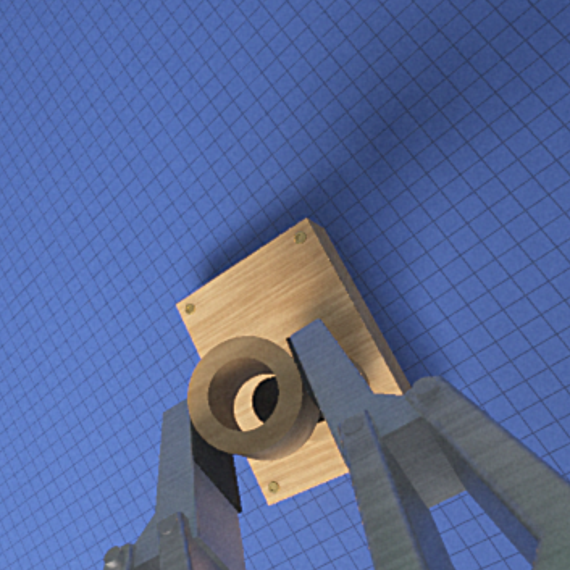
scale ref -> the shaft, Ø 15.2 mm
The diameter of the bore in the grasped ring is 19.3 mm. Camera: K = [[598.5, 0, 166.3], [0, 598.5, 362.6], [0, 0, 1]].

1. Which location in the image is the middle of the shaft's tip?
(275, 401)
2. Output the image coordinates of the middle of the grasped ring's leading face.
(265, 407)
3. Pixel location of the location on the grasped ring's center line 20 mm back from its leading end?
(243, 394)
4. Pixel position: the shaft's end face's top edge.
(270, 376)
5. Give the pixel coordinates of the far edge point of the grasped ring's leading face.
(215, 414)
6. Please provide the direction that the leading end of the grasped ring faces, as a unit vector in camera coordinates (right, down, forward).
[0.43, 0.23, 0.87]
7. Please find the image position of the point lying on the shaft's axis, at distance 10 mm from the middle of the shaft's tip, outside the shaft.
(262, 404)
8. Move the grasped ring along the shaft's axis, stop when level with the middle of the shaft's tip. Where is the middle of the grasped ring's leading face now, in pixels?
(272, 405)
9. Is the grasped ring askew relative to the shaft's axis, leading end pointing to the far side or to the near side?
Far side
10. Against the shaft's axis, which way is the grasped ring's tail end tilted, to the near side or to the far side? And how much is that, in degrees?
Near side, 8 degrees
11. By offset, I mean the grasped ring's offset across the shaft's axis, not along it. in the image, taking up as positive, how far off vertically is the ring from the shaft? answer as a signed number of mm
-1 mm
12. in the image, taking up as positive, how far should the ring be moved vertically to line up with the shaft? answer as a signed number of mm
+1 mm
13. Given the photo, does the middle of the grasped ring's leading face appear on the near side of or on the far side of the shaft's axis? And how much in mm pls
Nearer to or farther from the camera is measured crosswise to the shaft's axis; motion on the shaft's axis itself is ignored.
Far side, 1 mm
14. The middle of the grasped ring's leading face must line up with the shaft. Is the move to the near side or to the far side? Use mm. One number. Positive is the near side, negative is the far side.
+1
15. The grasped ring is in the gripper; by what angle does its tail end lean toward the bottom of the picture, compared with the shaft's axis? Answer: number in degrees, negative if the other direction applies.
-12
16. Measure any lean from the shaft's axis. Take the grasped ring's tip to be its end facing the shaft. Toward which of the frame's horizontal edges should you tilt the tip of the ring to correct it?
Toward the top edge
